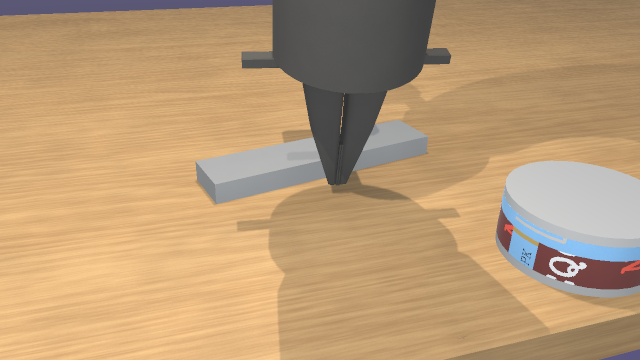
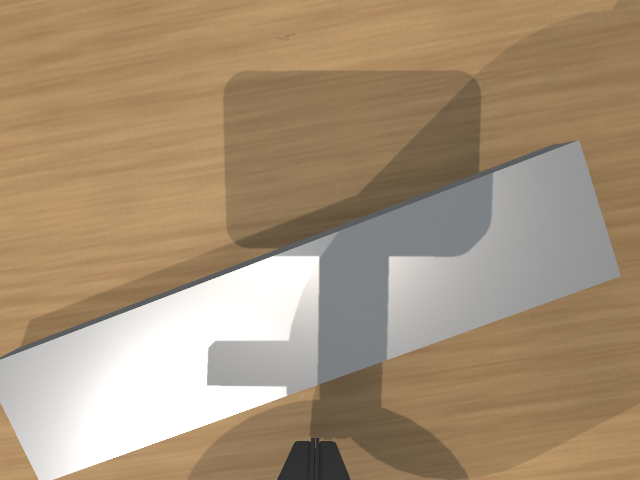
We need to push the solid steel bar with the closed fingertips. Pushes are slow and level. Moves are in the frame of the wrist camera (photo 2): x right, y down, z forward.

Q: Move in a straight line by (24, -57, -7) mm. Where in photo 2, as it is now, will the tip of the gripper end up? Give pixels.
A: (403, 258)

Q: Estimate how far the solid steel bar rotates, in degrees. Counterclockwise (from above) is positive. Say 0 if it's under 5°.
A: 18
